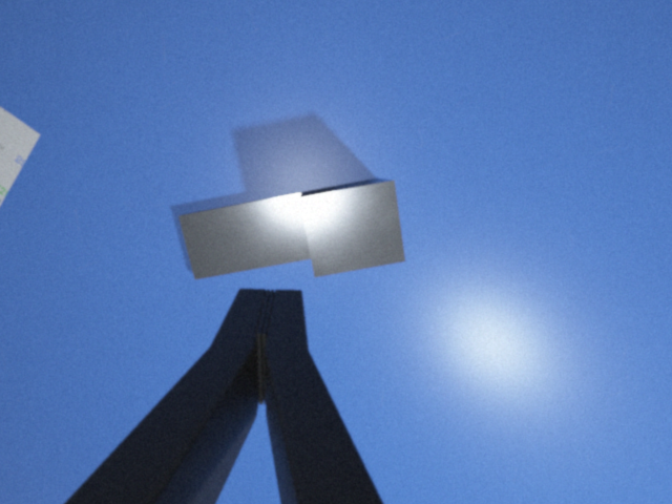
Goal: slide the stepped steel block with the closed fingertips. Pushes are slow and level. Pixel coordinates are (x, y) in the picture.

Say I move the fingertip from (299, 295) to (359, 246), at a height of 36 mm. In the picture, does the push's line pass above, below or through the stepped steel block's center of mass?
Below it

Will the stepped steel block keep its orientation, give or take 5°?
No
